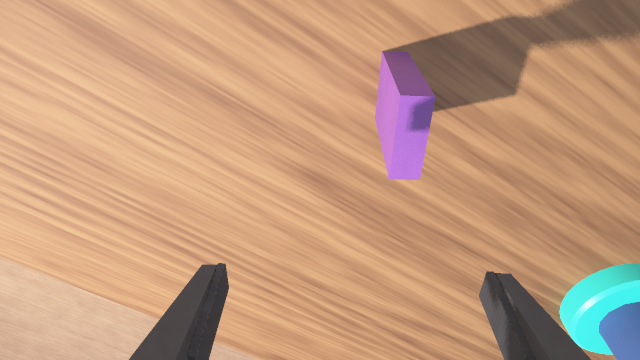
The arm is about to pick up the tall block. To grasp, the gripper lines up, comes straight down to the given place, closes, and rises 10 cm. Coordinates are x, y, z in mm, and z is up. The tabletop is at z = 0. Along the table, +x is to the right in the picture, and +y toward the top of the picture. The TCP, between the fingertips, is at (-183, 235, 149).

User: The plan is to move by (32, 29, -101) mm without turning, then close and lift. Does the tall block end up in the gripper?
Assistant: Yes
